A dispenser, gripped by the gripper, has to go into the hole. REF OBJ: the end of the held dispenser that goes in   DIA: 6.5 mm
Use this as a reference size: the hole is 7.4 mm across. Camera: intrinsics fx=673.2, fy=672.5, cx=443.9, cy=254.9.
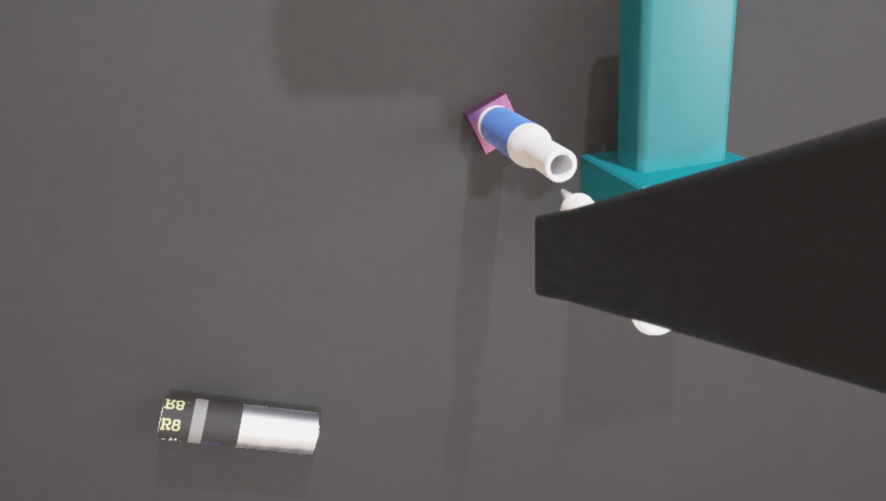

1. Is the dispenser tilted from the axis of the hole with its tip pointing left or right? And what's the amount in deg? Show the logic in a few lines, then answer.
Tip at [562, 191]
10 mm back along its center line: [569, 199]
If it were straight, that would be at [575, 200]
The difference has a component of 5.8 px left
At about 3.16 px/mm, that's 5.8 / 3.16 = 1.8 mm
Its rear end leans asin(1.8 / 10) = 10° that way, so its tip points right
Answer: Right, 10°
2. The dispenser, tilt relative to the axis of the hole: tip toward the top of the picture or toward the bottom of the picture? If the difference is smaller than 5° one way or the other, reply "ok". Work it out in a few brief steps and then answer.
Tip at [562, 191]
10 mm back along its center line: [569, 199]
If it were straight, that would be at [575, 200]
The difference has a component of 0.8 px toward the top of the picture
At about 3.24 px/mm, that's 0.8 / 3.24 = 0.2 mm
Its rear end leans asin(0.2 / 10) = 1° that way, so its tip points toward the bottom of the picture
Answer: ok
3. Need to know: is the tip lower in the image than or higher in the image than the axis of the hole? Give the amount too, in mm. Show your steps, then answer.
Tip at [562, 191], hole at [561, 166]
Gap along the axis ≈ 1.7 mm
Pushed straight in, it lands at [560, 189]
Its miss has a component of 23.5 px toward the bottom of the picture
Scale that way ≈ 3.13 px/mm
Offset = 23.5 / 3.13 = 7.5 mm
Answer: Lower, 7.5 mm
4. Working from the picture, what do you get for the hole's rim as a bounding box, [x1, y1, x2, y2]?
[550, 154, 572, 177]
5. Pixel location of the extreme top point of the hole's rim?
[562, 154]
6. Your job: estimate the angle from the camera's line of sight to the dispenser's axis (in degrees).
19°
